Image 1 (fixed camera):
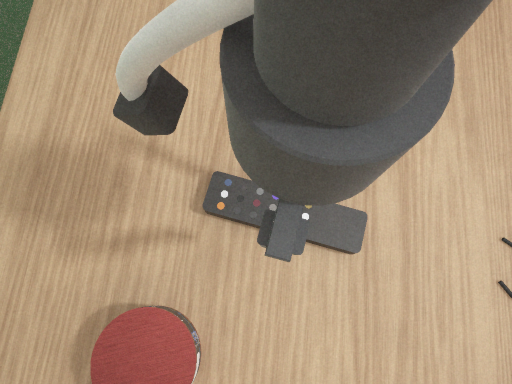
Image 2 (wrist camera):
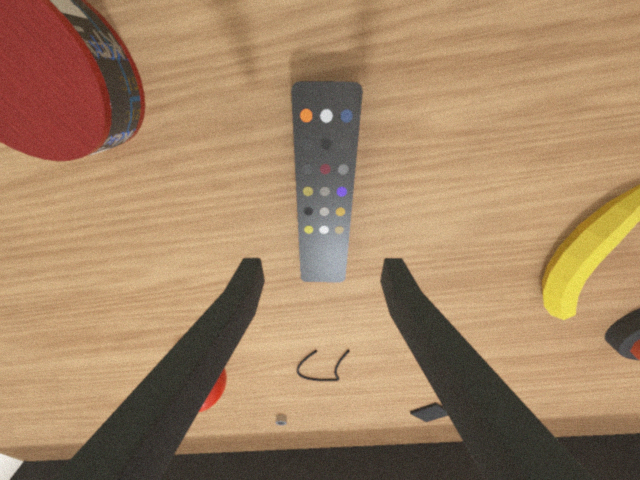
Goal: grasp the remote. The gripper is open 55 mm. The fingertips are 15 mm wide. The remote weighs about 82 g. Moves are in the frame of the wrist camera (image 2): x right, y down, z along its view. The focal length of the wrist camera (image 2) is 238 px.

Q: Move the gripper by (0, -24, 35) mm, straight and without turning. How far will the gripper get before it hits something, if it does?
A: All the way

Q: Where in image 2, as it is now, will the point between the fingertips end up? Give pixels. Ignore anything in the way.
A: (322, 224)

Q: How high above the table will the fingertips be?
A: 50 mm

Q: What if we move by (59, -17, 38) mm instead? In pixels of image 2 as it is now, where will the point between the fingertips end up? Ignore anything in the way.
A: (415, 235)

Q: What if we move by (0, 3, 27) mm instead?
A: (321, 269)

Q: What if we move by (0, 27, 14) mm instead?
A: (322, 319)

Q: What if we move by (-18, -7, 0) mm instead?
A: (283, 255)

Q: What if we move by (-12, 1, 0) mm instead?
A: (297, 271)

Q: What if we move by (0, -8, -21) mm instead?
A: (322, 255)

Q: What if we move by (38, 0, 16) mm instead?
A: (393, 265)

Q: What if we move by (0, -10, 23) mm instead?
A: (321, 247)
